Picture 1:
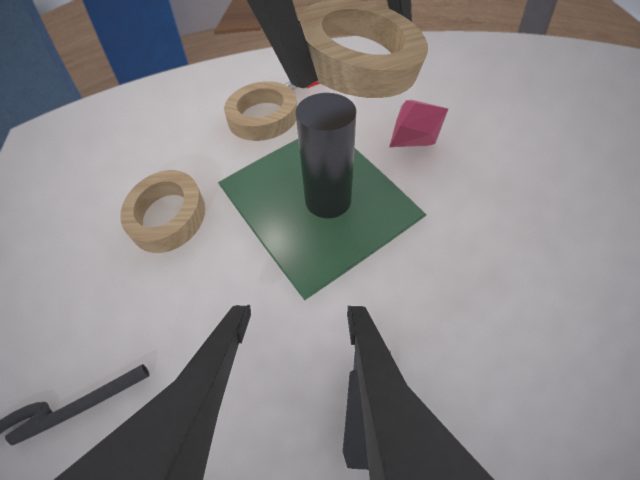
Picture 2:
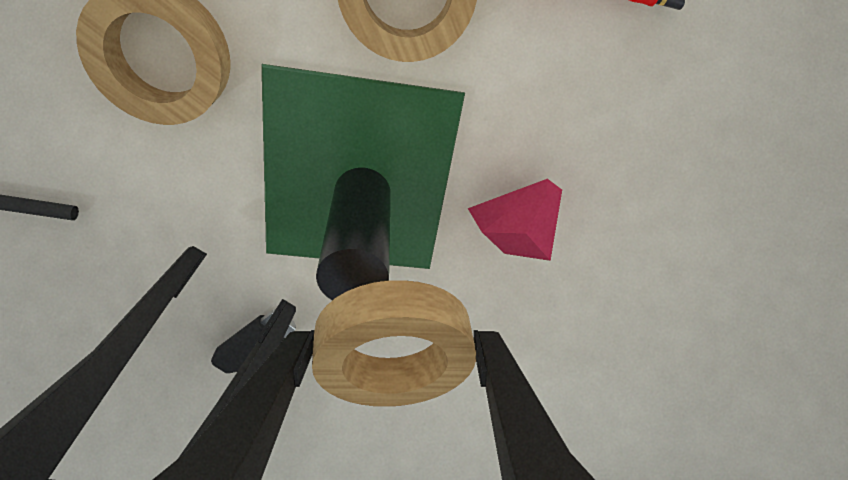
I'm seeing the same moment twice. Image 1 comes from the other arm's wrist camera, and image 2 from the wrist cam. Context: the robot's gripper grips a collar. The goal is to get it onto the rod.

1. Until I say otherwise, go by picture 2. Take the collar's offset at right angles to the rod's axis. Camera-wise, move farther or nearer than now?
Nearer
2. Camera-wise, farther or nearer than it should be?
Farther
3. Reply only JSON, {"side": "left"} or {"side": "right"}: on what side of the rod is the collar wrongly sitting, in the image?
{"side": "right"}
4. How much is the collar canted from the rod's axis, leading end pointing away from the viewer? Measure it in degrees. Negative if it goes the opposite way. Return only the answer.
-10
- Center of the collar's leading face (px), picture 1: (357, 56)
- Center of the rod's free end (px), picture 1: (325, 110)
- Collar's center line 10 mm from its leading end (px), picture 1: (363, 33)
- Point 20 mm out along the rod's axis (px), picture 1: (324, 65)
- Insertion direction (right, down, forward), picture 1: [0.03, 0.51, 0.86]
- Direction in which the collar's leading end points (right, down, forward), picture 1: [-0.13, 0.42, 0.90]
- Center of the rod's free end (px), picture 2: (352, 278)
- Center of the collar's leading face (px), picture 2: (393, 330)
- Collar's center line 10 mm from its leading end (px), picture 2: (395, 361)
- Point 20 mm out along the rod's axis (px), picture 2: (347, 323)
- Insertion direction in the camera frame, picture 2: [-0.05, -0.56, 0.83]
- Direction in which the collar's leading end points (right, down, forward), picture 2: [-0.10, -0.70, 0.71]
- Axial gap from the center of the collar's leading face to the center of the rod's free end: 19.5 mm
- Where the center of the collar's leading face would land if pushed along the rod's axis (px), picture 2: (393, 286)
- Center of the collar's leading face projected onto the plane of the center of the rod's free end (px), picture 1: (355, 99)
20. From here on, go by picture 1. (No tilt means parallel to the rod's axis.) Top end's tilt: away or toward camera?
toward
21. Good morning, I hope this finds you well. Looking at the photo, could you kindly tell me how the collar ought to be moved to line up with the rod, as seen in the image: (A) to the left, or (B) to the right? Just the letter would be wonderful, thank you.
A
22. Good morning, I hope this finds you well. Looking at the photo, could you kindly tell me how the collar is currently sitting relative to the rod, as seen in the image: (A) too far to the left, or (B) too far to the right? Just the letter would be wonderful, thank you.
B
